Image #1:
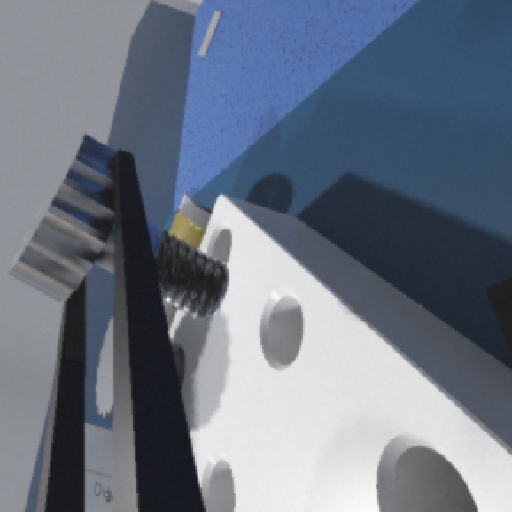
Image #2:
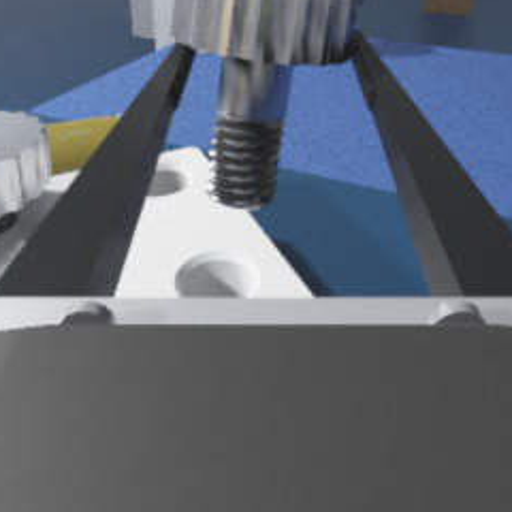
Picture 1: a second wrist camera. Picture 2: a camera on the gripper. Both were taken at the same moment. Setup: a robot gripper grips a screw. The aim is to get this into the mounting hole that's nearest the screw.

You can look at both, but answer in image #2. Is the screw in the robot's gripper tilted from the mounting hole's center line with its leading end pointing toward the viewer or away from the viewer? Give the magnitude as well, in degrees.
Toward, 8°
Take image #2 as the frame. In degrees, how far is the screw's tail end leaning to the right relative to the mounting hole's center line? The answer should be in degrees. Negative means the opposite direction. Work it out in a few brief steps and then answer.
Leading end at [239, 195]
50 mm back along its center line: [263, 19]
If it were straight, that would be at [236, 22]
The difference has a component of 28.9 px to the right
At about 3.84 px/mm, that's 28.9 / 3.84 = 7.5 mm
Its tail end leans asin(7.5 / 50) = 9° that way, so its leading end points to the left
Final answer: 9
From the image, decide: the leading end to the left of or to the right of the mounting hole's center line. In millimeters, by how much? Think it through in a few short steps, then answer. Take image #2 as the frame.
Leading end at [239, 195], mounting hole at [217, 277]
Gap along the axis ≈ 27.9 mm
Pushed straight in, it lands at [241, 277]
Its miss has a component of 23.7 px to the right
Scale that way ≈ 3.4 px/mm
Offset = 23.7 / 3.4 = 7.0 mm
Final answer: Right, 7.0 mm
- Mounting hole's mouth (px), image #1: [280, 327]
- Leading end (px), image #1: [212, 291]
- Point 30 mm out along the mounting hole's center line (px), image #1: [197, 303]
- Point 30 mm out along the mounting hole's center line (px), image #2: [214, 188]
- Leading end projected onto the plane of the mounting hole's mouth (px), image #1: [291, 315]
